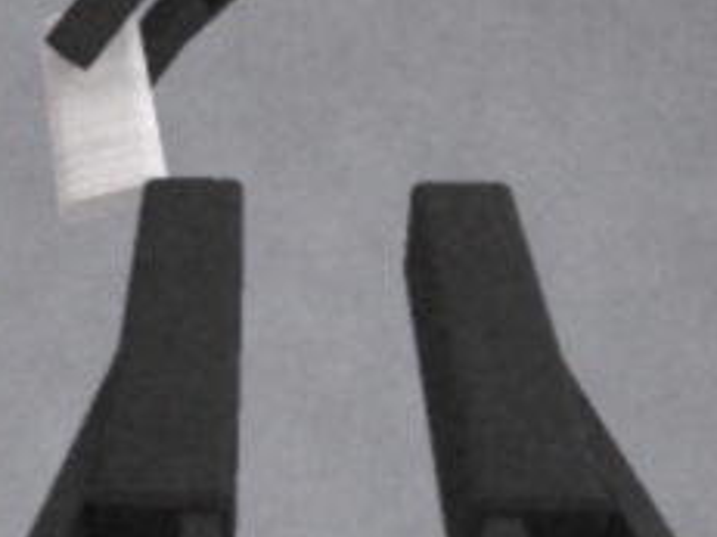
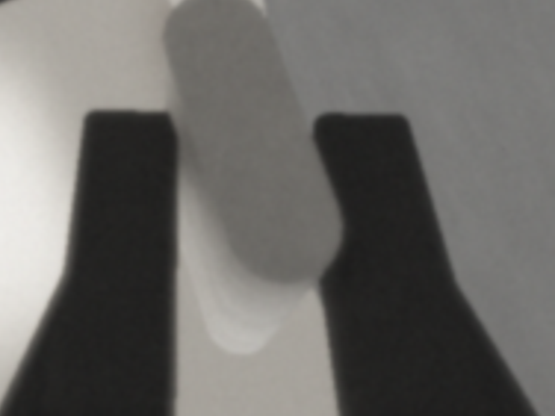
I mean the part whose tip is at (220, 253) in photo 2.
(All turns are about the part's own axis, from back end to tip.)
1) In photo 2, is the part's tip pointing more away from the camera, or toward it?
Away
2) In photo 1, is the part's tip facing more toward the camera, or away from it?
Toward
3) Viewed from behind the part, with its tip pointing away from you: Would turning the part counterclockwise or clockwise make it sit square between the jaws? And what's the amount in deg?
Clockwise, 18.4°
